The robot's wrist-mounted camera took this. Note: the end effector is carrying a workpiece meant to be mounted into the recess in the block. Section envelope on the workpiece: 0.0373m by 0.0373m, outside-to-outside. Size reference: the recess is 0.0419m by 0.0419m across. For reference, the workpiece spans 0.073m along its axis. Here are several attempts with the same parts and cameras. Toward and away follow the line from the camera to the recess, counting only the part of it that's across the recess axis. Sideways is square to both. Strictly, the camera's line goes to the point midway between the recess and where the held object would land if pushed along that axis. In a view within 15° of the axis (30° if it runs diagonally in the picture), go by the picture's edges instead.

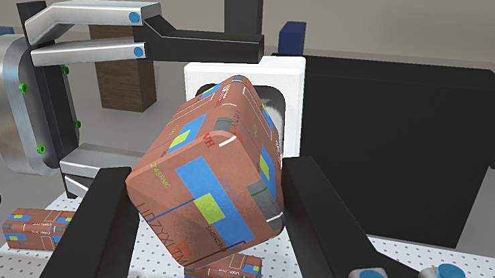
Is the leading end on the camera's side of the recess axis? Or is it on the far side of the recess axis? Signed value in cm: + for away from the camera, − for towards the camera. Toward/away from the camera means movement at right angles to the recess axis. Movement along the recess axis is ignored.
-0.03
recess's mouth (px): (239, 128)
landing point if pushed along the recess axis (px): (229, 122)

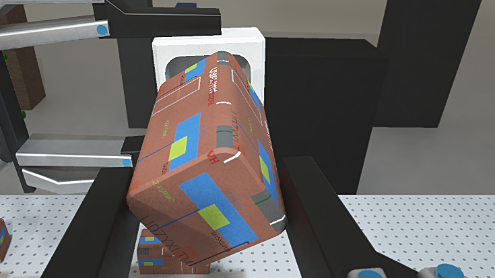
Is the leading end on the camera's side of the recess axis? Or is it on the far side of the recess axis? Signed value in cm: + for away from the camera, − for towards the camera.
-0.61
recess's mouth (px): (209, 96)
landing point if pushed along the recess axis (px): (210, 85)

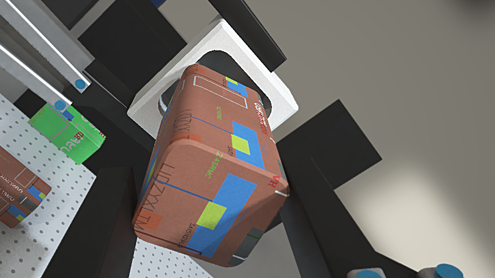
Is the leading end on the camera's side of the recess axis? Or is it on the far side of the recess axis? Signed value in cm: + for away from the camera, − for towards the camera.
0.18
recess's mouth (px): (215, 107)
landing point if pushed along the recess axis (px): (210, 111)

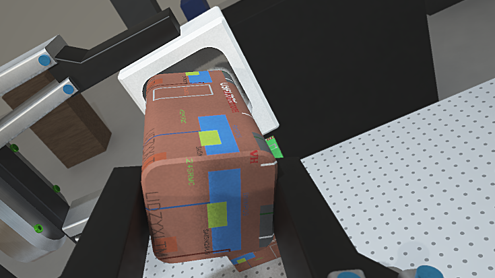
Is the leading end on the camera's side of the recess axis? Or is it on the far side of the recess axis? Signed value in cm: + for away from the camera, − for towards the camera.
0.15
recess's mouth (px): (199, 102)
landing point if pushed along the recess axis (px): (191, 105)
